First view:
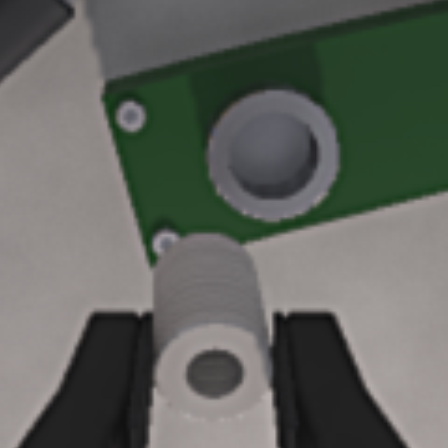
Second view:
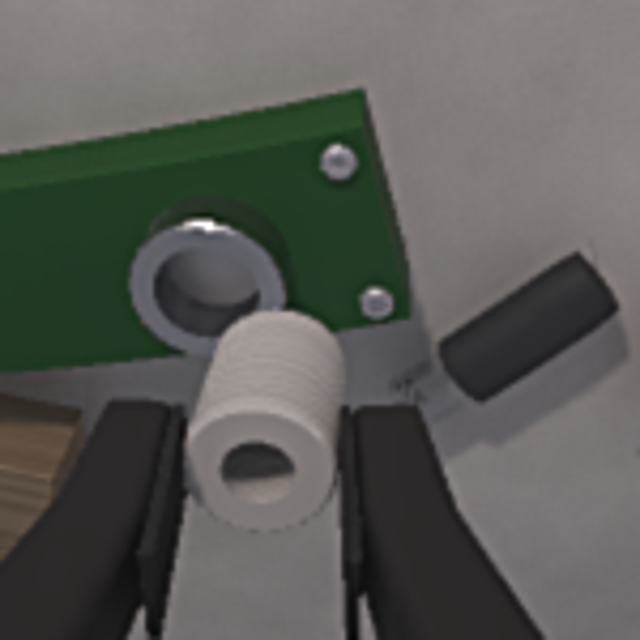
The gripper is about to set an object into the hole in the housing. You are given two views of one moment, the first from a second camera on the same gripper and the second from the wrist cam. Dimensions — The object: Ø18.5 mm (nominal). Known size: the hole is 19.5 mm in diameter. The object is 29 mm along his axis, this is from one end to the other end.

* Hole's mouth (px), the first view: (274, 156)
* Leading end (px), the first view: (204, 280)
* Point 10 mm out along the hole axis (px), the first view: (280, 168)
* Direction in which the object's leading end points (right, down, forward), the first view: [-0.07, -0.50, 0.86]
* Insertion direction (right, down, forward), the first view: [-0.08, -0.38, 0.92]
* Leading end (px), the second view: (279, 368)
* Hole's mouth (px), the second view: (206, 293)
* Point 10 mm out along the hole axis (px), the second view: (197, 321)
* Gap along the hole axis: 40.9 mm
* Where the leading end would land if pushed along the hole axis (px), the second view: (301, 240)
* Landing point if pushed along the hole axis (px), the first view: (193, 212)
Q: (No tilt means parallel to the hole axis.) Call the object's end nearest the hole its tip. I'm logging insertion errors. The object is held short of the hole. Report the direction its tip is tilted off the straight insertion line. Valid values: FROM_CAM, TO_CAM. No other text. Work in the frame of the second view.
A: FROM_CAM
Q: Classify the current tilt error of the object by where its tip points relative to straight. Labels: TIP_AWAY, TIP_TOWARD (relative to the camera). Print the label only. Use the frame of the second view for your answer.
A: TIP_AWAY
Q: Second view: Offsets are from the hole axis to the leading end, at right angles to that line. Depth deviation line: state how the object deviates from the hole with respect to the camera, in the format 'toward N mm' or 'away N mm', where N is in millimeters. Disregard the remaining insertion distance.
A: toward 15.6 mm
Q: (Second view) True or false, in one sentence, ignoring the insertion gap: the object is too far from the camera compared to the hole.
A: False, it is not too far from the camera.
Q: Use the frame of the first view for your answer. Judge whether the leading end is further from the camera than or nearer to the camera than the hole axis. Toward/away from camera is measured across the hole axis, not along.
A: Further
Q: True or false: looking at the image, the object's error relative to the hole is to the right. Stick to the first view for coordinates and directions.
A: False
